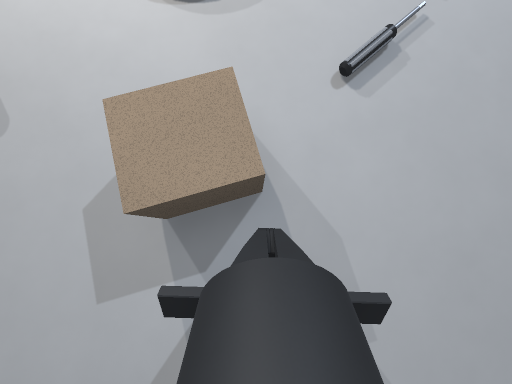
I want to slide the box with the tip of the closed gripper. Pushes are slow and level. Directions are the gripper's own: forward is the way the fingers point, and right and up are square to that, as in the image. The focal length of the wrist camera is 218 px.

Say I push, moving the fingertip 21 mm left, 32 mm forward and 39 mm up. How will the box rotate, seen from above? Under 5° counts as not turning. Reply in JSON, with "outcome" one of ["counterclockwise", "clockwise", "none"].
{"outcome": "counterclockwise"}

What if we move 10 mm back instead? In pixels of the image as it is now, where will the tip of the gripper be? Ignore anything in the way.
(269, 242)
